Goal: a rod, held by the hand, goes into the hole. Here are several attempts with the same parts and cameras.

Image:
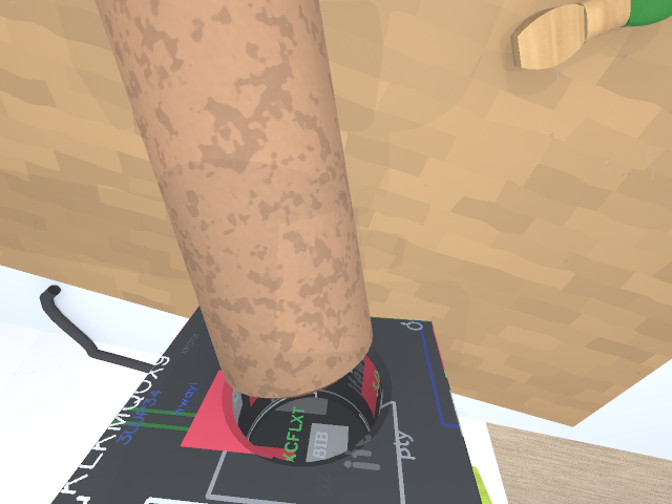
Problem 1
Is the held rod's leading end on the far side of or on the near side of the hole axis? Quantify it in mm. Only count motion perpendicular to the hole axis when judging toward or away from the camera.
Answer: 2.5 mm to the far side
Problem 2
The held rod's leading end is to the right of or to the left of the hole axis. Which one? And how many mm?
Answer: 1.3 mm left
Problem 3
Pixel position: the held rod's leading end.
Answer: [300, 351]
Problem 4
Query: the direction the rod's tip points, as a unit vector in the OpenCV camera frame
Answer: [0.17, 0.94, 0.30]

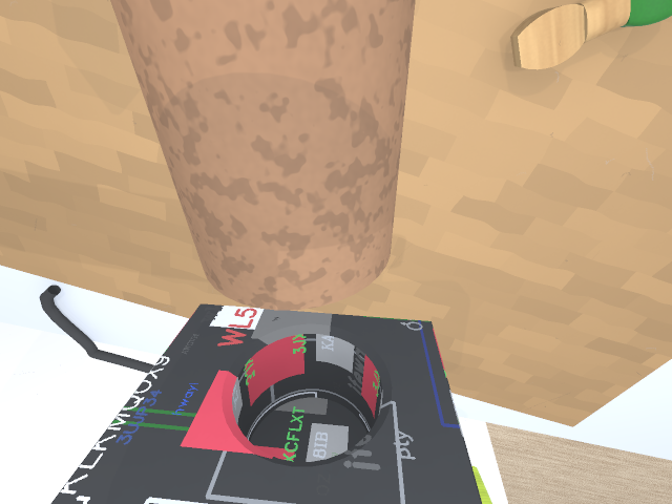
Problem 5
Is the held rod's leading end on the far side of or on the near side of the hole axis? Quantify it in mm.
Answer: 2.0 mm to the far side
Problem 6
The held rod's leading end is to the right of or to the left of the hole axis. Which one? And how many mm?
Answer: 1.1 mm left
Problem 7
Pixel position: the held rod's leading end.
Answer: [299, 253]
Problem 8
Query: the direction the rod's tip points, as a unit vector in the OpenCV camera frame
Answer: [0.02, 0.81, 0.59]

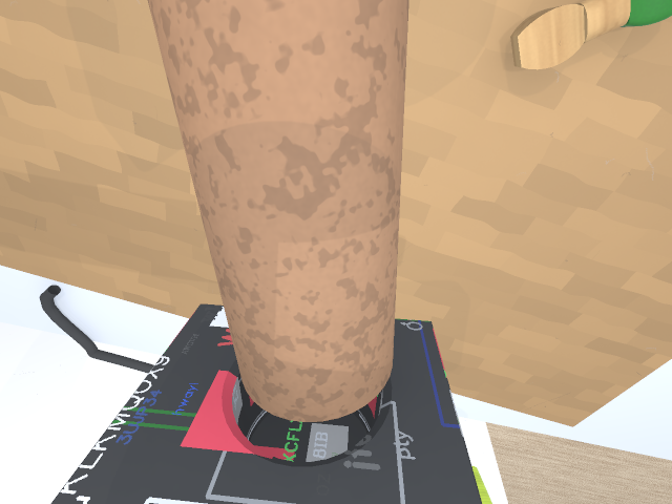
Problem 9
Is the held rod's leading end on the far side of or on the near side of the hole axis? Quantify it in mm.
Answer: 1.6 mm to the far side
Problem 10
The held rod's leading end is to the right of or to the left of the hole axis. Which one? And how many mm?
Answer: 1.8 mm right
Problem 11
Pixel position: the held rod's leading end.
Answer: [318, 361]
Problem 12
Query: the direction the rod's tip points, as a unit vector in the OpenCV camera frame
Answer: [0.05, 0.89, 0.45]

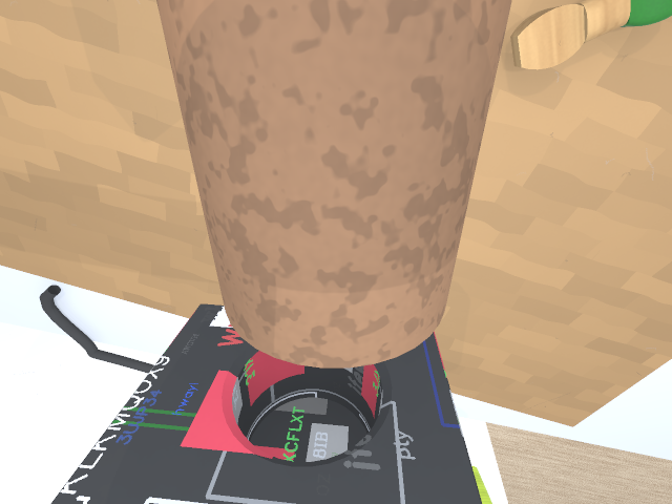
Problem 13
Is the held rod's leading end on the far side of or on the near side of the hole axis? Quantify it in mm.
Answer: 6.8 mm to the near side
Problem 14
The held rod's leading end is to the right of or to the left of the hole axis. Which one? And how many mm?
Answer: 3.9 mm right
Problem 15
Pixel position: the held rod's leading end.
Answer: [335, 294]
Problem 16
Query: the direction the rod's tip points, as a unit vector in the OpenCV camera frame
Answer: [0.00, 0.87, 0.49]

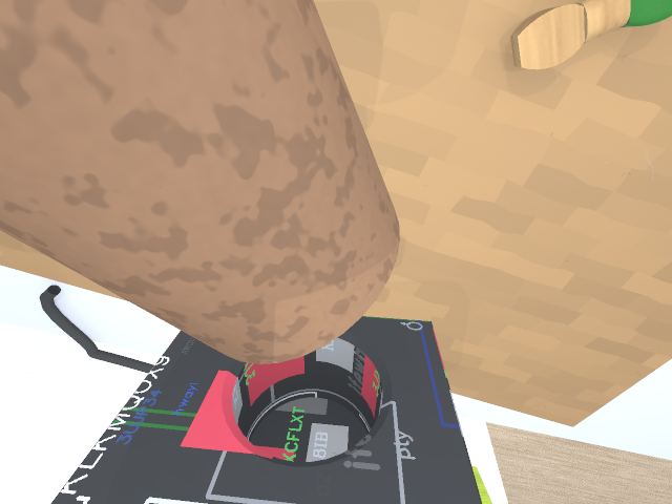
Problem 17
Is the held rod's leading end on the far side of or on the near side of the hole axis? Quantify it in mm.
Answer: 5.5 mm to the near side
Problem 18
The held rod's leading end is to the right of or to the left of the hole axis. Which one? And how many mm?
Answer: 1.1 mm left
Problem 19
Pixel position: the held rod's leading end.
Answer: [299, 262]
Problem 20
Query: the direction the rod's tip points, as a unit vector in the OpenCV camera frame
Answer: [0.40, 0.58, 0.71]

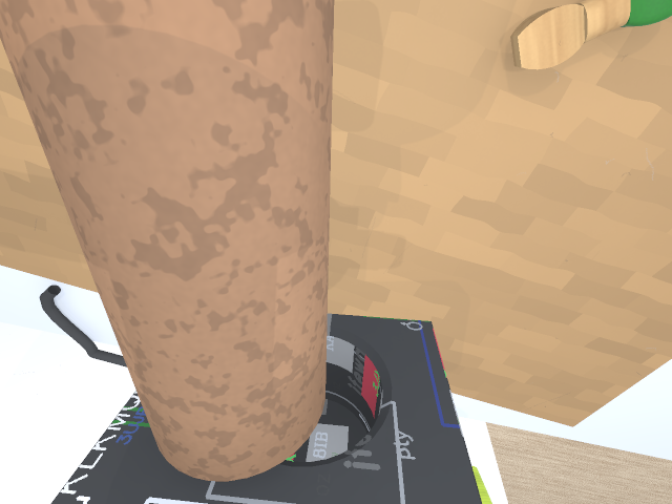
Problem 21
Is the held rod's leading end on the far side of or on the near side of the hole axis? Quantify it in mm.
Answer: 2.3 mm to the near side
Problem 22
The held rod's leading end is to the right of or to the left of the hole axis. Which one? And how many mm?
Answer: 11.1 mm left
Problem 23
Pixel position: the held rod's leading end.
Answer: [245, 400]
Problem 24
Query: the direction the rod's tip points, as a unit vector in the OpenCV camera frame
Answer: [-0.03, 0.88, 0.47]

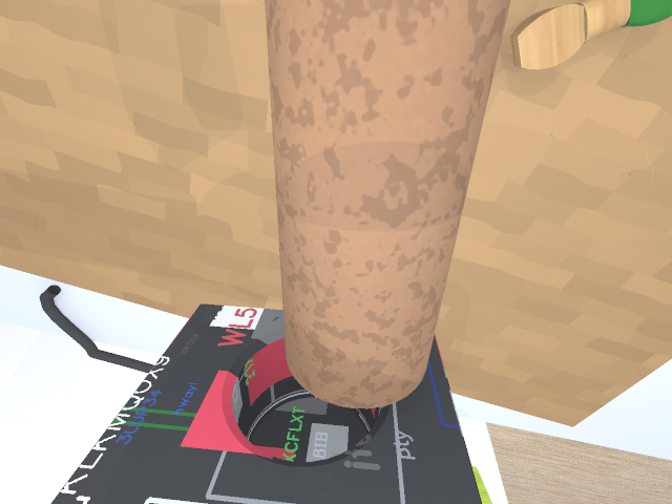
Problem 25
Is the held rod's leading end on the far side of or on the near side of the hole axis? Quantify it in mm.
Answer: 5.6 mm to the far side
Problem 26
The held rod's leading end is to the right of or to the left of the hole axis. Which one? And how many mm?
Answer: 8.7 mm right
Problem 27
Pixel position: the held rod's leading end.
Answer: [355, 353]
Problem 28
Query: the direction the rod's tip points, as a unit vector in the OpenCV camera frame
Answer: [-0.03, 0.88, 0.47]
